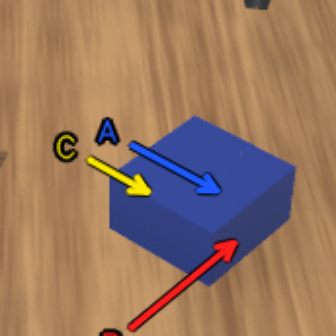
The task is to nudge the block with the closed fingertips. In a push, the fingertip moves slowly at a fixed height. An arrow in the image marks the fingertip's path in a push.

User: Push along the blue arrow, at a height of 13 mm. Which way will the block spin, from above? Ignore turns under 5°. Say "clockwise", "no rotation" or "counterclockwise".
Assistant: clockwise
